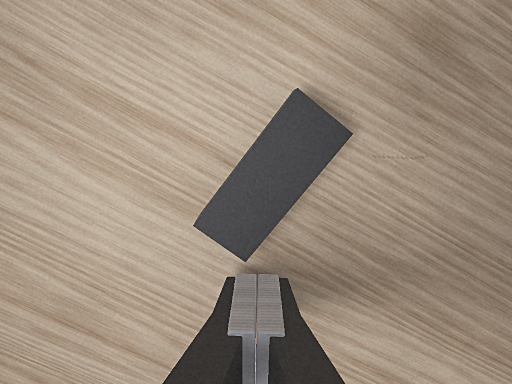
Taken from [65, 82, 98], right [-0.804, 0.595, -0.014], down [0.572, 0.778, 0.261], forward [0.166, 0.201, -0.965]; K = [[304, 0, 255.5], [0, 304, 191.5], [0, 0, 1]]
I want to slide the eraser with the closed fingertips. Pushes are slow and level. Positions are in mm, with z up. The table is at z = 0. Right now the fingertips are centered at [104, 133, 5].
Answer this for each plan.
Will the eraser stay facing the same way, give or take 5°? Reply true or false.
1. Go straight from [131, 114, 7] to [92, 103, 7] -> true
